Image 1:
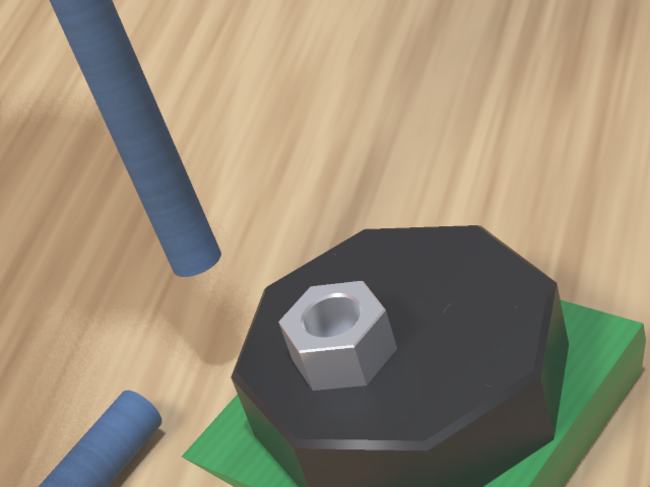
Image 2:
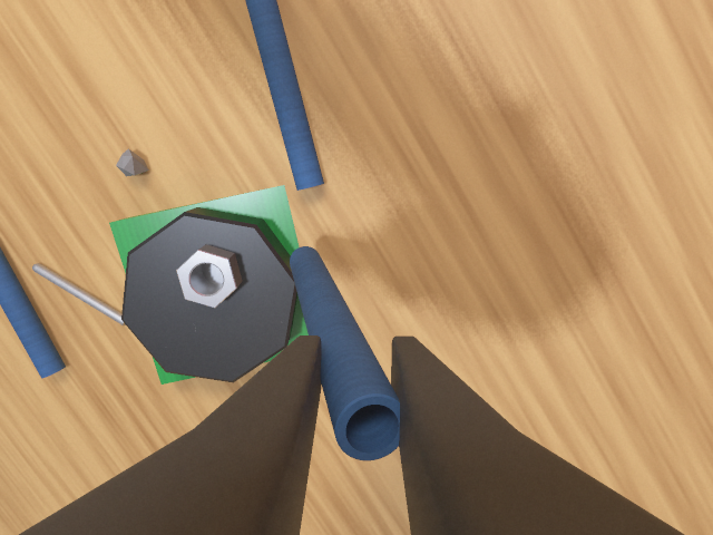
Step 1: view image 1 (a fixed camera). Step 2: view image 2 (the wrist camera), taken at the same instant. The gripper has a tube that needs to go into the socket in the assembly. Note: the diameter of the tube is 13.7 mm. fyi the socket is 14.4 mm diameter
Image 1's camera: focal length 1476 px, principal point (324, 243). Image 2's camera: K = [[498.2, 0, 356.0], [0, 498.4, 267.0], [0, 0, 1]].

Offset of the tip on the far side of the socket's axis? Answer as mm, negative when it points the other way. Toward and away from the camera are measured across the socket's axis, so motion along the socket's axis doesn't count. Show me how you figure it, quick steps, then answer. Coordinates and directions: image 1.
Image 1: tip at (197, 261), socket at (331, 314)
Image 2: tip at (305, 261), socket at (206, 279)
Let g be the gap along the axis, d the offset away from image 1's camera, and s the offset to the right in image 1
s ≈ -27.4 mm
In image 1 it looks 24.5 mm out along the axis: 0.76 g + 0.65 d + 0.03 s = 24.5
In image 2 it looks 23.4 mm across the axis (down is positive): 0.94 d + 0.35 s = 23.4
Solving: g = 3.3 mm, d = 35.1 mm
=> +35.1
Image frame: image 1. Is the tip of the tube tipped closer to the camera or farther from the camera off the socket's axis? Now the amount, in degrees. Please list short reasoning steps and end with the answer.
If it were straight, the tube would be seen about 53° from end-on
It's seen about 61° from end-on
Its back end leans 61 - 53 = 8° farther from the camera, so its tip points closer to the camera
=> 8 degrees closer
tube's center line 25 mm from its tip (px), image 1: (162, 182)
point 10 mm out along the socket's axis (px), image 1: (321, 285)
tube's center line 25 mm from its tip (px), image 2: (311, 276)
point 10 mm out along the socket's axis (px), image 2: (200, 285)
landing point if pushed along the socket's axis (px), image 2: (305, 260)
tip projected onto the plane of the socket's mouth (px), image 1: (200, 269)
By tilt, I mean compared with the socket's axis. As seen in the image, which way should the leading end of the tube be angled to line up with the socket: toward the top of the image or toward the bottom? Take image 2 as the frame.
bottom
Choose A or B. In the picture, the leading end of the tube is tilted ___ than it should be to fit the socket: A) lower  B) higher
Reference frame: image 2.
B
